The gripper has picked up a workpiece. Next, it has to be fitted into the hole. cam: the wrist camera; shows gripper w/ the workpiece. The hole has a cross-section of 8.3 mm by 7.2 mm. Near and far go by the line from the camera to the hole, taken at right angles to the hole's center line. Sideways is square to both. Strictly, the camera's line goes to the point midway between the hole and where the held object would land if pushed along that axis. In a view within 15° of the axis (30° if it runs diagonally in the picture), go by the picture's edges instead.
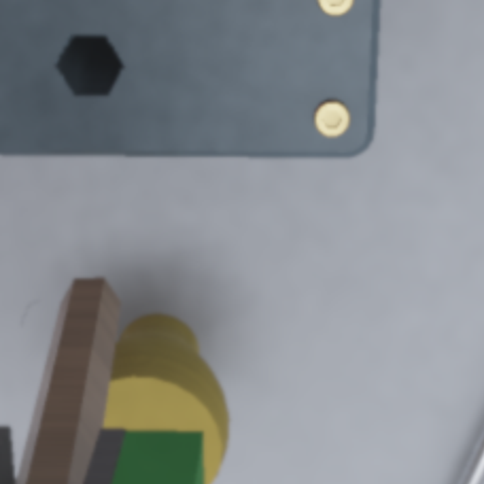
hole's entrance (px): (89, 65)
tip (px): (90, 302)
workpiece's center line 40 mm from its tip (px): (59, 461)
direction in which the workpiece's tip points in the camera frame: [-0.05, -0.46, 0.89]
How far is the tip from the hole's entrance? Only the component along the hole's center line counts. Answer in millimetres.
Unclear when looking along the axis: probably 0 to 18 mm. A side view would help.
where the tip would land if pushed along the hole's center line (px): (104, 259)
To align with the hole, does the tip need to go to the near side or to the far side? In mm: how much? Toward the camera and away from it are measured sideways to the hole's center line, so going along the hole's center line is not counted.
near side, 22.4 mm
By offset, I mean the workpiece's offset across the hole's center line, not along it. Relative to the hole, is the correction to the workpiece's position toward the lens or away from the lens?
Toward the lens
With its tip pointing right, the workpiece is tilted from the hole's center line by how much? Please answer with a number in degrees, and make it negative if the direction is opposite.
-2
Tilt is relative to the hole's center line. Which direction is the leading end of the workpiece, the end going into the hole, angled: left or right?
left
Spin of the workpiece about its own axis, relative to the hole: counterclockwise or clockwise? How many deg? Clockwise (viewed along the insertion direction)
0°
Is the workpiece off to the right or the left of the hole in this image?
The right
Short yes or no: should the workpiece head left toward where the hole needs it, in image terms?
Yes
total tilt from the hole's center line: 2°
